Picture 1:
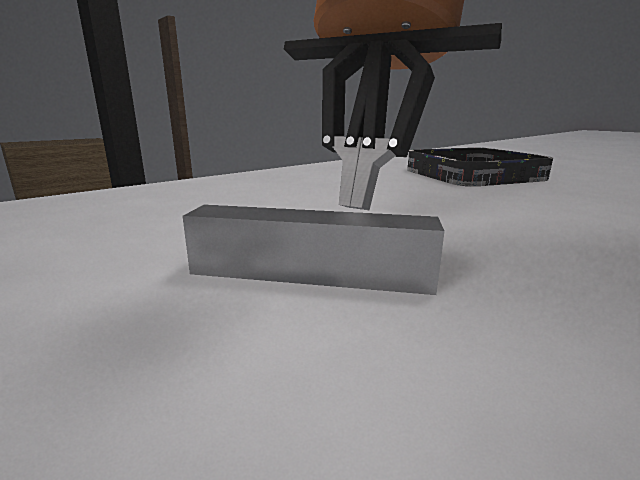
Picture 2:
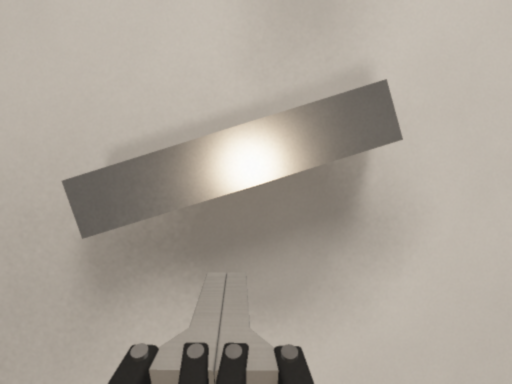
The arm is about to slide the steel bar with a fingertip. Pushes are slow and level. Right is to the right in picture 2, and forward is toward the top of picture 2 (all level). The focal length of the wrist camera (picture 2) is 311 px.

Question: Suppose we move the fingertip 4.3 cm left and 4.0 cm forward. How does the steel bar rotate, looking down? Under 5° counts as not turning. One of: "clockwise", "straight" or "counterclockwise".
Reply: clockwise
